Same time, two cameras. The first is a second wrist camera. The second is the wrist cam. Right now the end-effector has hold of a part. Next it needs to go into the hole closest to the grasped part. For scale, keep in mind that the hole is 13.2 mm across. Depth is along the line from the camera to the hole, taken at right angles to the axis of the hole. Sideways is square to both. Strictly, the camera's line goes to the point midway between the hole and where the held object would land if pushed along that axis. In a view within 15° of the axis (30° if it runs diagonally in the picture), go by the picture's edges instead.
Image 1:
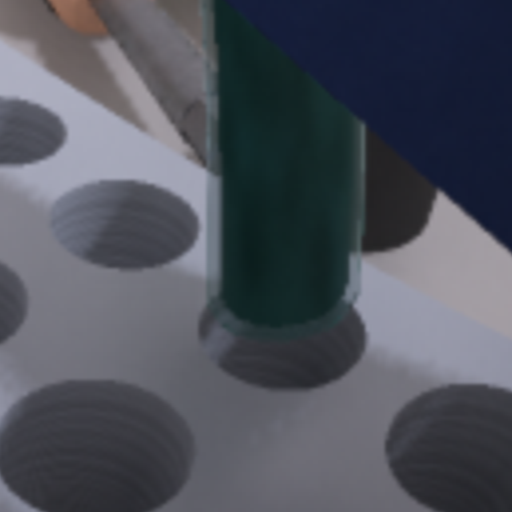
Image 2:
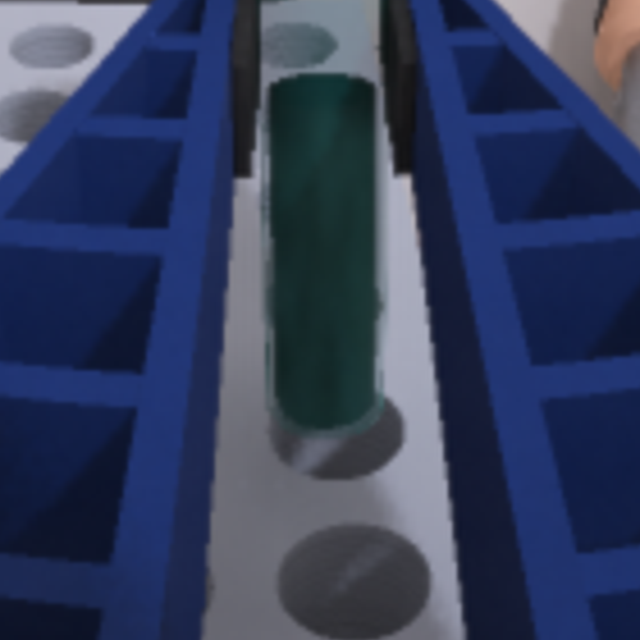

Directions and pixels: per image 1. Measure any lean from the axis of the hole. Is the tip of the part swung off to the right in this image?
Yes.
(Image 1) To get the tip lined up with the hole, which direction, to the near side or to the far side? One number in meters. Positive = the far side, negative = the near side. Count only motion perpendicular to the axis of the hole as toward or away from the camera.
0.001
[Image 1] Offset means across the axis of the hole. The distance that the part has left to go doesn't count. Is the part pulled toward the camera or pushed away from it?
pulled
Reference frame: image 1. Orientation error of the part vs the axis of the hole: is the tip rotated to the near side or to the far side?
Near side
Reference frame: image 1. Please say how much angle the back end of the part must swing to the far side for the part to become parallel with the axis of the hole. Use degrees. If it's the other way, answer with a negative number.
-8
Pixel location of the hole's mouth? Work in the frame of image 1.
(283, 330)
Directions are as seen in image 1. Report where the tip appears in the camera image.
(283, 305)
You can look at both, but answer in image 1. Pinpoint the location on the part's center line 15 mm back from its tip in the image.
(285, 122)
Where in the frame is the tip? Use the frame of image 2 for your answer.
(325, 410)
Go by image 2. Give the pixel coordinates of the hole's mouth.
(336, 429)
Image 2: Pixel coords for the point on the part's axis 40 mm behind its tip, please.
(321, 32)
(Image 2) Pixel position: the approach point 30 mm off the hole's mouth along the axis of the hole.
(343, 216)
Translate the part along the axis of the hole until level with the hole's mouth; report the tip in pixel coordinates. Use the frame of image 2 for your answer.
(325, 429)
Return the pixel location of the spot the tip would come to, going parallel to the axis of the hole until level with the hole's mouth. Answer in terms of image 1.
(272, 336)
